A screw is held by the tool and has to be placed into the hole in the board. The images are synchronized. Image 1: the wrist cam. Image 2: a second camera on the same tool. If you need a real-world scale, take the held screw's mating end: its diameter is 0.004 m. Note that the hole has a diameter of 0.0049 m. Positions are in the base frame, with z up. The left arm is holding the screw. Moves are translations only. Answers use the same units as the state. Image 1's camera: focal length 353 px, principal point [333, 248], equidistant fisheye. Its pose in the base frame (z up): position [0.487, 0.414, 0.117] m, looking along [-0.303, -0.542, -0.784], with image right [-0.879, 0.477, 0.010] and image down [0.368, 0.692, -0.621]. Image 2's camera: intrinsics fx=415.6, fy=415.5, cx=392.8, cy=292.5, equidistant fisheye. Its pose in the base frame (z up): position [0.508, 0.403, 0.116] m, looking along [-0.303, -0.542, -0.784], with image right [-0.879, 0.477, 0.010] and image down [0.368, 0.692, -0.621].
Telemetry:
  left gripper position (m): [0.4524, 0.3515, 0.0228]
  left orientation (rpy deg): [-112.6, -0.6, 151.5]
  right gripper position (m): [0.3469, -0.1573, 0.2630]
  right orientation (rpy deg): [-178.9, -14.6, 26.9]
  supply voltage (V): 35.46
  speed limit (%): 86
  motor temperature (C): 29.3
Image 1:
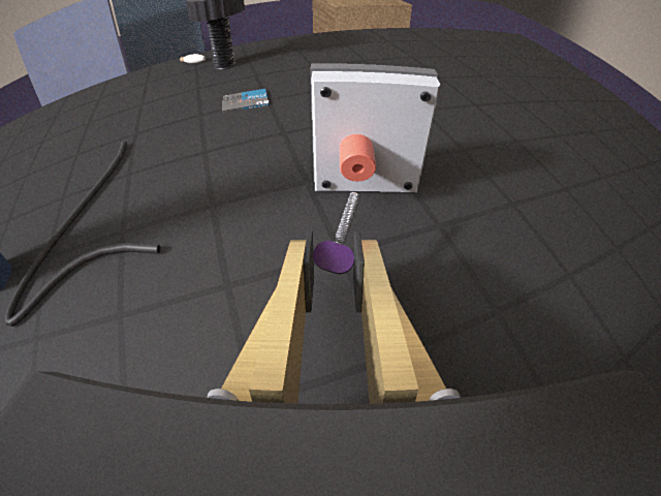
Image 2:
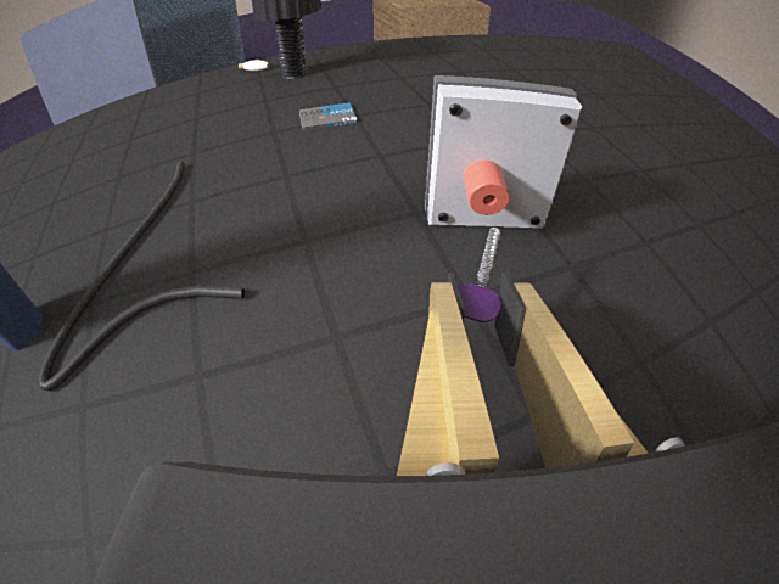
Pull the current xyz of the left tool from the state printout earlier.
[0.4524, 0.3515, 0.0228]
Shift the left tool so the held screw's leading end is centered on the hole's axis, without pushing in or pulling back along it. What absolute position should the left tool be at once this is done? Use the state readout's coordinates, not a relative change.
[0.4505, 0.3526, 0.0181]
